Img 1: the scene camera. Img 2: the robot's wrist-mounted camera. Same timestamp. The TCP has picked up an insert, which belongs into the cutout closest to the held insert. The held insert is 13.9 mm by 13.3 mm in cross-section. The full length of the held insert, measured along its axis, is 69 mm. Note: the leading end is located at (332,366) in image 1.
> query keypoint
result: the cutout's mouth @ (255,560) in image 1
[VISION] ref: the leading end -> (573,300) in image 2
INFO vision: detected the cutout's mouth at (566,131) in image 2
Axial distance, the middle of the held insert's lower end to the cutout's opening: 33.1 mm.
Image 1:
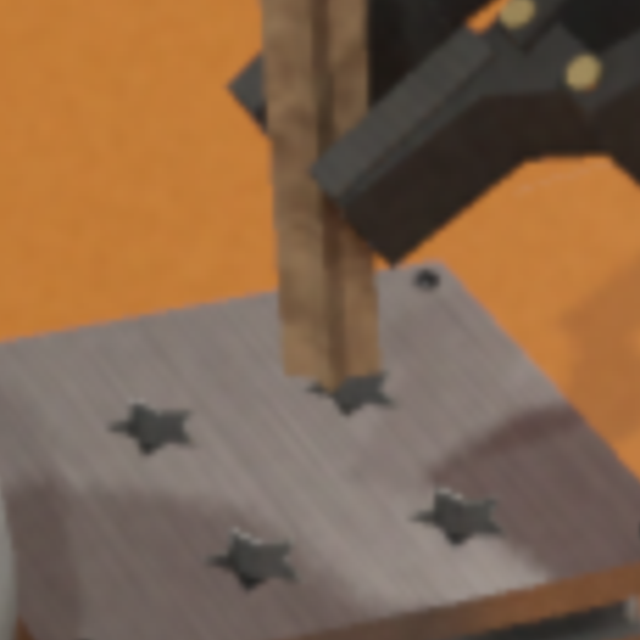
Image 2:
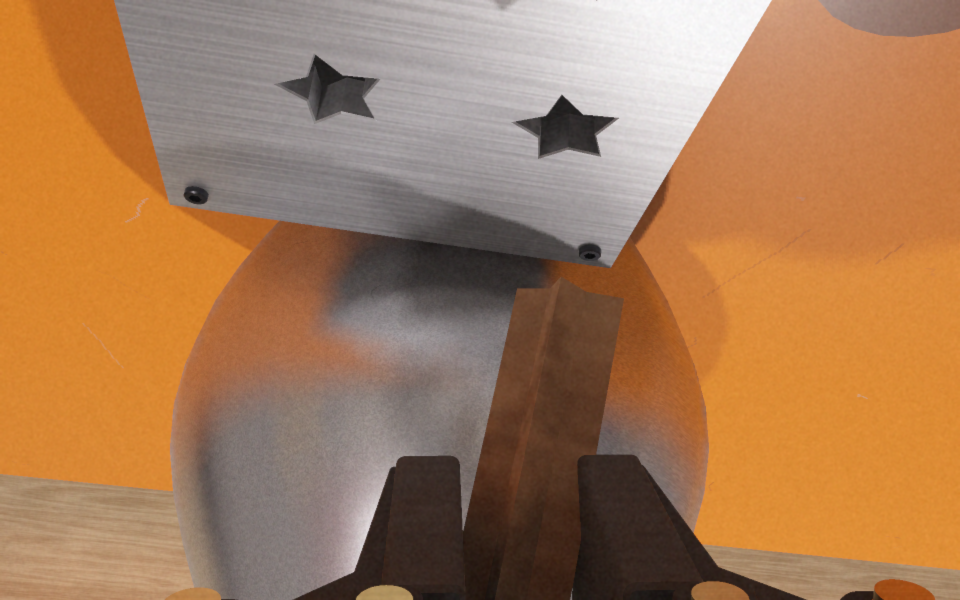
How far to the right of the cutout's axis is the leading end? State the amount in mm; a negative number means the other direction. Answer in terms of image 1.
7.0
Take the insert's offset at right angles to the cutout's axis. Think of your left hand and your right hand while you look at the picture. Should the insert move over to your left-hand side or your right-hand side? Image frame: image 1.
It should move over to the left-hand side.
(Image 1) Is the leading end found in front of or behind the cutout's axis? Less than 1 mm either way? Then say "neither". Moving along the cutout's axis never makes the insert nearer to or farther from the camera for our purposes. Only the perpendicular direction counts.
Behind
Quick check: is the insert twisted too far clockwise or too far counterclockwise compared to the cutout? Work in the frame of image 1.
counterclockwise
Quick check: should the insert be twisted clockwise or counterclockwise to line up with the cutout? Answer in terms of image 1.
clockwise
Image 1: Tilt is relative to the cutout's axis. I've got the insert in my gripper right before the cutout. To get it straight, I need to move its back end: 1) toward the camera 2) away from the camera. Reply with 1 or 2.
1
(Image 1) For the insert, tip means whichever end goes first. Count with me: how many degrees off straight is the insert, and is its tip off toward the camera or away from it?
2 degrees, toward the camera.
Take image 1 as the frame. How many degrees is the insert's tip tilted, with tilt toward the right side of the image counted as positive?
10°
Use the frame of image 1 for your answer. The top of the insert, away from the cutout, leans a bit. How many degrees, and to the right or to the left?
10° to the left
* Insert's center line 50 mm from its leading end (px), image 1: (315,51)
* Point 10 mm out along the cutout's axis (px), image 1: (263,506)
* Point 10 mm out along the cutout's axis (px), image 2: (564,185)
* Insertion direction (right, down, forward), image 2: [0.07, -0.89, 0.45]
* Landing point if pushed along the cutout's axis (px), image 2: (579,96)
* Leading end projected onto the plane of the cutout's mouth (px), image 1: (304,549)
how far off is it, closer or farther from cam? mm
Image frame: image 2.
closer, 8.0 mm
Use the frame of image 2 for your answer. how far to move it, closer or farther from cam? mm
farther, 8.0 mm
